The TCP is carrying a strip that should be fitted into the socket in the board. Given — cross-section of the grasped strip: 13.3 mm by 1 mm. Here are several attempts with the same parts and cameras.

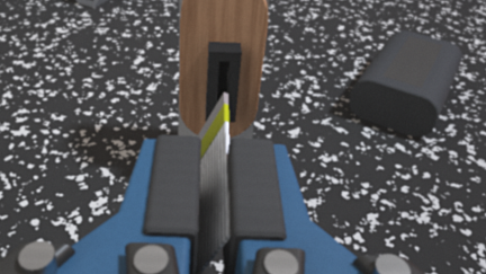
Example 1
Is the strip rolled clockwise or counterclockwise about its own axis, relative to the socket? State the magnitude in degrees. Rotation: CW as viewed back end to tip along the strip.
23° clockwise
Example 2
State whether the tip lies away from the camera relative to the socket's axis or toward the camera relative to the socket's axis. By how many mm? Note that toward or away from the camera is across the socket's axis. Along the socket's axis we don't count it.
0.3 mm away
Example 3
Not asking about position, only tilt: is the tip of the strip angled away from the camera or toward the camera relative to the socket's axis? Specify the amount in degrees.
2° toward

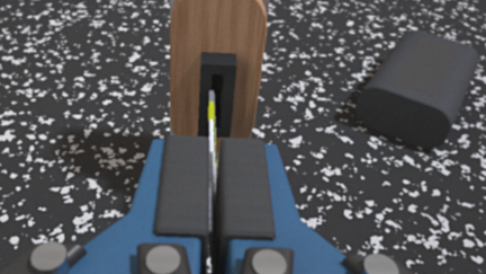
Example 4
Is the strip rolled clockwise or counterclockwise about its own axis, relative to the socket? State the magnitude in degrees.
5° counterclockwise
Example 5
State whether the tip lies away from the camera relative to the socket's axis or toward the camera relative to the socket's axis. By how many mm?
3.1 mm away
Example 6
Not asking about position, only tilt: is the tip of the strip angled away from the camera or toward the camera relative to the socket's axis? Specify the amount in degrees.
0°

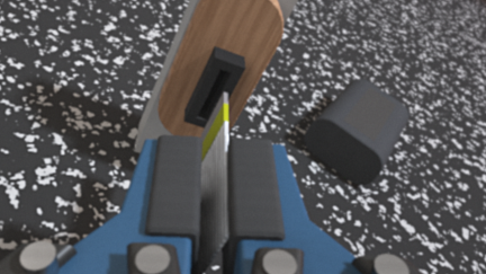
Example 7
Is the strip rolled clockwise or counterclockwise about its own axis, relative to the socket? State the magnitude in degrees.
0°
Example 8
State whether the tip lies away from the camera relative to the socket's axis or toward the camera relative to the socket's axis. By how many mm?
0.1 mm away
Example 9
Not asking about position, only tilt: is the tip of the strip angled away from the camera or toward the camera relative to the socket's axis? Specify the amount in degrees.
0°

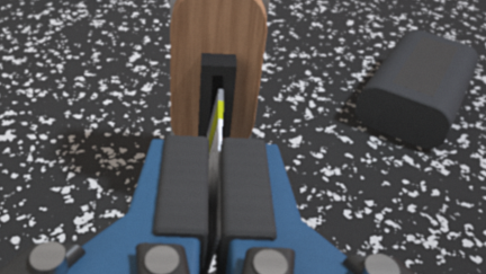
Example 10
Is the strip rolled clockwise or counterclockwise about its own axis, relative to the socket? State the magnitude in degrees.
8° clockwise
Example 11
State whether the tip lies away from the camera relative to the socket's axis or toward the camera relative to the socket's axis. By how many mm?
2.1 mm away
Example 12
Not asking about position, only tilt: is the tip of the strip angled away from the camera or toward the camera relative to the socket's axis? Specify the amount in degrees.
2° toward

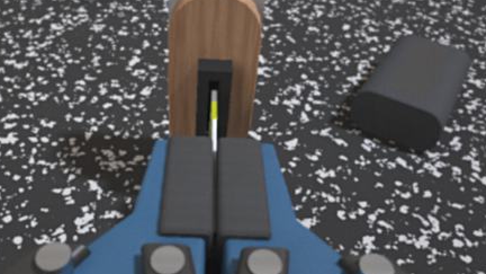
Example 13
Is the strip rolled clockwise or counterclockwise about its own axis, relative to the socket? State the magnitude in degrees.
0°
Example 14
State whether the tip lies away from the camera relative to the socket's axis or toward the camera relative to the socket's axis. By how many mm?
0.0 mm
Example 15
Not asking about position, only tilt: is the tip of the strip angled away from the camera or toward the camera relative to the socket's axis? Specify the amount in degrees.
0°

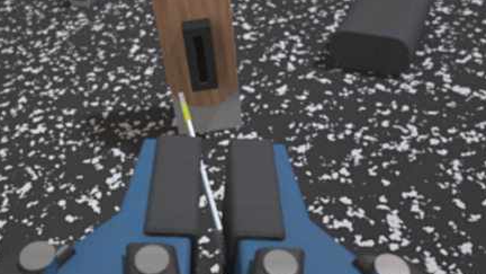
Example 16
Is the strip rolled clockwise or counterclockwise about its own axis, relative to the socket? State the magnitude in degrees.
1° counterclockwise
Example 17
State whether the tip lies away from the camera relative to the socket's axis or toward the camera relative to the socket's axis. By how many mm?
2.8 mm toward
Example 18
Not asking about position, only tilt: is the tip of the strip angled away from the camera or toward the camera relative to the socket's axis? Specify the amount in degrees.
0°

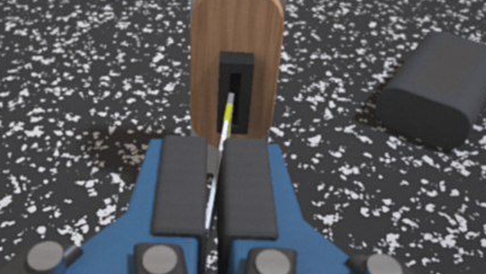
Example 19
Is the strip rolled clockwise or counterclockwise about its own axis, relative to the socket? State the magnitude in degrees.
1° clockwise
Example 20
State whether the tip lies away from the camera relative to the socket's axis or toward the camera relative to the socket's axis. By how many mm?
2.1 mm away
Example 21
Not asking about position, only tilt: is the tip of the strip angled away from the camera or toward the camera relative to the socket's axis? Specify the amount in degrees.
2° away
